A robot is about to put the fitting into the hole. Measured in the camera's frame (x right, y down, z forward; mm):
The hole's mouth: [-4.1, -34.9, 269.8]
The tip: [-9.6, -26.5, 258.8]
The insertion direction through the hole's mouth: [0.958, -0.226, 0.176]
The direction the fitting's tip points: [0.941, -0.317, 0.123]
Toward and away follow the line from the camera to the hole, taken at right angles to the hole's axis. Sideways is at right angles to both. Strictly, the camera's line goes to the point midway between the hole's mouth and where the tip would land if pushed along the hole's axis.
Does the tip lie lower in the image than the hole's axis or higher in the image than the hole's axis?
lower
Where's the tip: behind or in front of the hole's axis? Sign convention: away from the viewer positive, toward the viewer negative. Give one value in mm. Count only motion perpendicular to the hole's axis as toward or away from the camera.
-10
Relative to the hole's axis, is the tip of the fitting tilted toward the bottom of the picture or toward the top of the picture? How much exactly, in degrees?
6° up
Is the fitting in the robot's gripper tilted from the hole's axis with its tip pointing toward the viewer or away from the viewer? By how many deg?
2° toward
